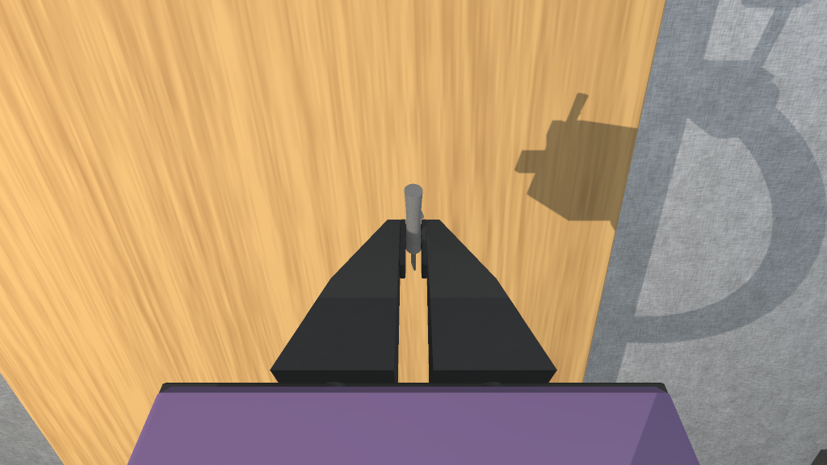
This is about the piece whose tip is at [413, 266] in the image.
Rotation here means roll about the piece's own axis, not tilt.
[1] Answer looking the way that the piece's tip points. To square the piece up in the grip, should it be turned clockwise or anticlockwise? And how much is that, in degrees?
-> 16° clockwise
